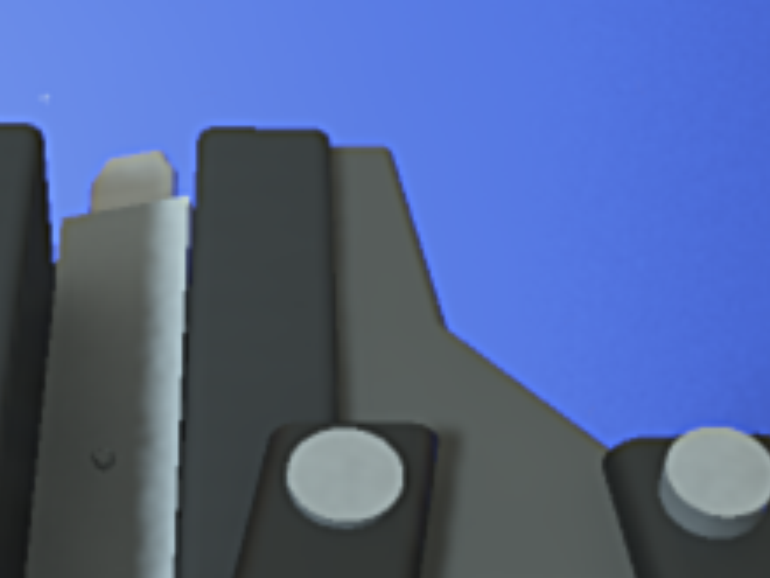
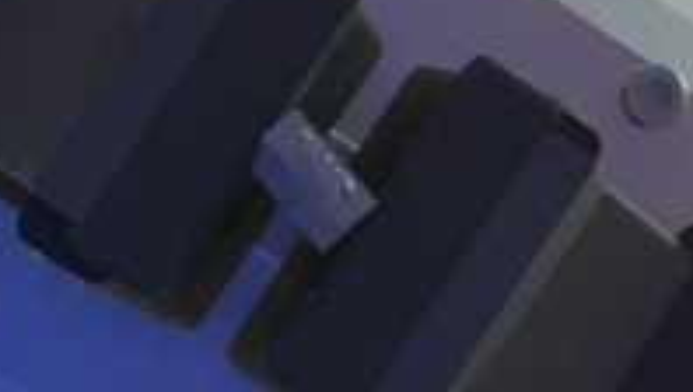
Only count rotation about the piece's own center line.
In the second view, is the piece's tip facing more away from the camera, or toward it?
toward
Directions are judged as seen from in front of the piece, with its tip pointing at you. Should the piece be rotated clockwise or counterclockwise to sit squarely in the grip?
counterclockwise
